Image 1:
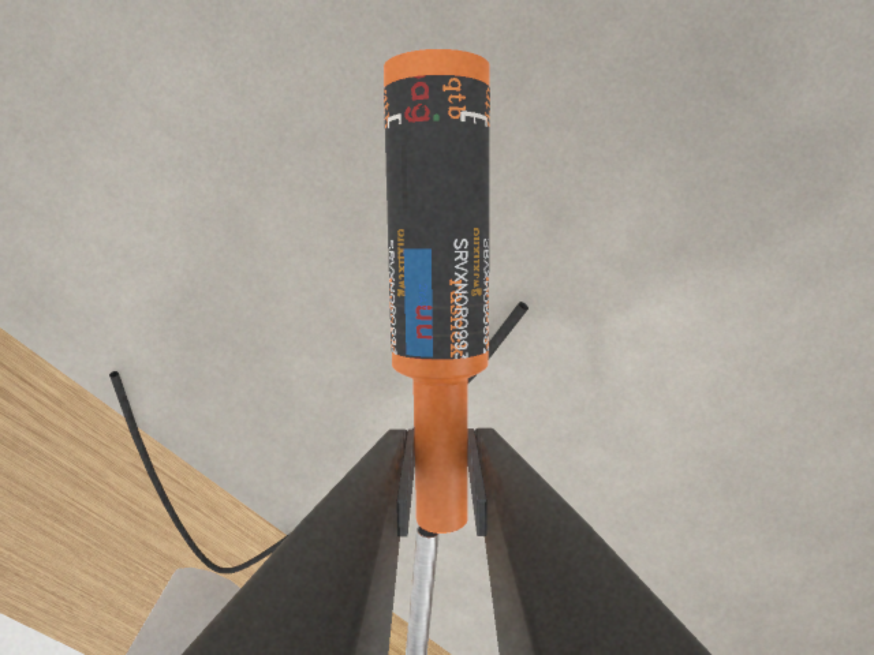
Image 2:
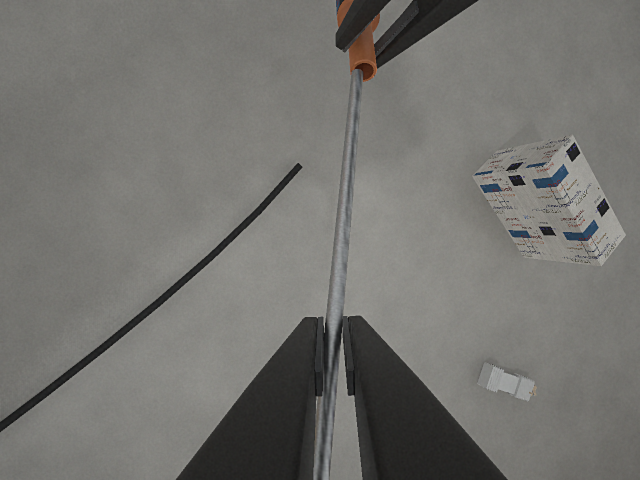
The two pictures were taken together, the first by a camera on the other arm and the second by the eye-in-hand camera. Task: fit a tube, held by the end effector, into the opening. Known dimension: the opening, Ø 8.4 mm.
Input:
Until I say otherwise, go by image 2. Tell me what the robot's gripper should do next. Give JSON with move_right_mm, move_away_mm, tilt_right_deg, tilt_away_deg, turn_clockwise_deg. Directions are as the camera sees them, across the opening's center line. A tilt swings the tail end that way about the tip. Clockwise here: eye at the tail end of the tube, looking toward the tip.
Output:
{"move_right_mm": 2.6, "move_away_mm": 1.7, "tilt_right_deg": 7, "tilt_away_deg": 1, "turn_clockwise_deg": 0}
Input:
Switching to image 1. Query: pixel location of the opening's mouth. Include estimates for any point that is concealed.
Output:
[442, 519]
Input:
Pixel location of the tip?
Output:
[428, 530]
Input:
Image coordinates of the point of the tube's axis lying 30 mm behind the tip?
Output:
[417, 644]
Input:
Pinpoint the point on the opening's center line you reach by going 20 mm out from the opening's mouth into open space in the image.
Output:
[443, 604]
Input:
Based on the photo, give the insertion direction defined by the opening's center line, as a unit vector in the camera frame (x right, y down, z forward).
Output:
[-0.01, -0.99, -0.17]
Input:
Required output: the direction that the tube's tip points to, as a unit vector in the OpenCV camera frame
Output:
[0.09, -0.97, -0.24]
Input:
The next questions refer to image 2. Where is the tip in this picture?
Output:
[357, 74]
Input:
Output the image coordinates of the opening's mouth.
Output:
[363, 71]
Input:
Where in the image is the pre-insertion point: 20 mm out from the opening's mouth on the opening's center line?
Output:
[367, 107]
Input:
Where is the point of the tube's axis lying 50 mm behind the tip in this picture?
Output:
[348, 173]
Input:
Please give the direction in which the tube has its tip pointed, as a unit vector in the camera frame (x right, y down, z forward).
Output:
[0.11, -0.89, 0.45]
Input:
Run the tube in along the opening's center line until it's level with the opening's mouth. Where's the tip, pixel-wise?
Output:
[356, 69]
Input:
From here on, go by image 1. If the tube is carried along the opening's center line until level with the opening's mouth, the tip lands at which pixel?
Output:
[427, 518]
